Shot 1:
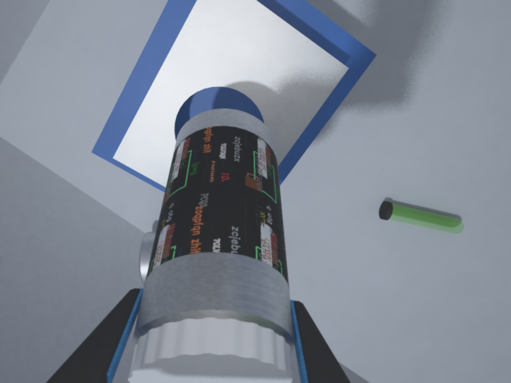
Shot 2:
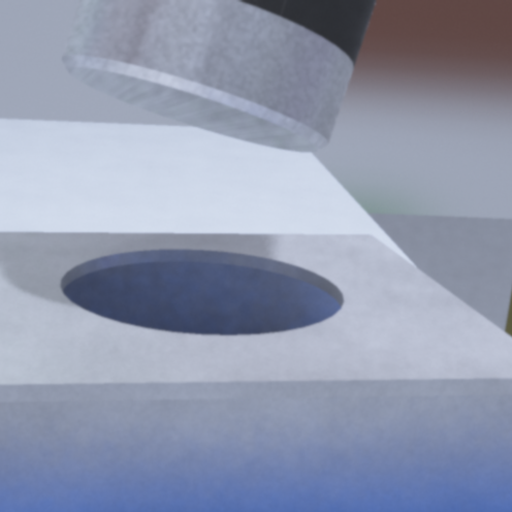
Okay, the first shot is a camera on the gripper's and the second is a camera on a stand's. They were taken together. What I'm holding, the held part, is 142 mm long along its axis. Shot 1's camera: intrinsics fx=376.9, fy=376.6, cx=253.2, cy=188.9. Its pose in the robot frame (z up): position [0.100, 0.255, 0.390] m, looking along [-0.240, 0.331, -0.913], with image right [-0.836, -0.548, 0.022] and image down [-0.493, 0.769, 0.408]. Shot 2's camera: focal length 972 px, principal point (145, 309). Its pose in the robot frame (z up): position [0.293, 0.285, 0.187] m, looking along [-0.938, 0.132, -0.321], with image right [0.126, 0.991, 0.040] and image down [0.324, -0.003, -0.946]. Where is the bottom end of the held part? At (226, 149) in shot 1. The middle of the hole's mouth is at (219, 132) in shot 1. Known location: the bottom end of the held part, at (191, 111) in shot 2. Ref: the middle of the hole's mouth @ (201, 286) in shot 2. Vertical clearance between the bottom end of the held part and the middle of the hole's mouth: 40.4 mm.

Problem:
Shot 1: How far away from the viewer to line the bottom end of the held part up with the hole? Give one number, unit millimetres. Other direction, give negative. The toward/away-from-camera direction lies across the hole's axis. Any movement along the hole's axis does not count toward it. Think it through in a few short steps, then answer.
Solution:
Shot 1: leading end at (226, 149), hole at (219, 132)
Shot 2: leading end at (191, 111), hole at (201, 286)
Let g be the gap along the axis, d the offset away from shot 1's camera, and s the offset to the right in shot 1
s ≈ 6.4 mm
In shot 1 it looks 9.6 mm out along the axis: 0.28 g + 0.96 d - 0.04 s = 9.6
In shot 2 it looks 40.0 mm out along the axis: 0.96 g + 0.16 d + 0.25 s = 40.0
Solving: g = 40.2 mm, d = -1.5 mm
Final answer: 1.5
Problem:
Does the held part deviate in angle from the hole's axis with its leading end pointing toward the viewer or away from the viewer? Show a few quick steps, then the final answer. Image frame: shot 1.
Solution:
Leading end at (226, 149)
50 mm back along its center line: (222, 206)
If it were straight, that would be at (222, 179)
The difference has a component of 28.7 px away from the viewer
At about 1.7 px/mm, that's 28.7 / 1.7 = 16.9 mm
Its rear end leans asin(16.9 / 50) = 20° that way, so its leading end points toward the viewer
Final answer: toward
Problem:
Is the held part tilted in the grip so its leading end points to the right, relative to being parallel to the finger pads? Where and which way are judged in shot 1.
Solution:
no
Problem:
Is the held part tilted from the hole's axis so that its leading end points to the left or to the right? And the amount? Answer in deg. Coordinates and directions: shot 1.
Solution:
4° left
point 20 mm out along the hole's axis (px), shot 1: (218, 140)
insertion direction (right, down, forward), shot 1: [-0.02, -0.41, 0.91]
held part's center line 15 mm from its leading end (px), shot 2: (212, 48)
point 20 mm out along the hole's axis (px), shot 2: (206, 204)
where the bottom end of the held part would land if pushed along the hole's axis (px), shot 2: (182, 279)
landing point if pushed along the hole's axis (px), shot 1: (228, 132)
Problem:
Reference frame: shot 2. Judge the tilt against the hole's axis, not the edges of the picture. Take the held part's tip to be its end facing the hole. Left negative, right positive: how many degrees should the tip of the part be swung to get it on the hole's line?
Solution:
15°
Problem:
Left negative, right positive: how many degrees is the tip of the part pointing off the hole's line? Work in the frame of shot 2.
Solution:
-15°
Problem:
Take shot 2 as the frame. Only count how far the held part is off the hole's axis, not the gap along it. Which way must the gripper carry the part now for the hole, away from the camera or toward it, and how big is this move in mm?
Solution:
Toward the camera, 4.6 mm.
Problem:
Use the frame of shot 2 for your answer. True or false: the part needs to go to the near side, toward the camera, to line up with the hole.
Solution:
True
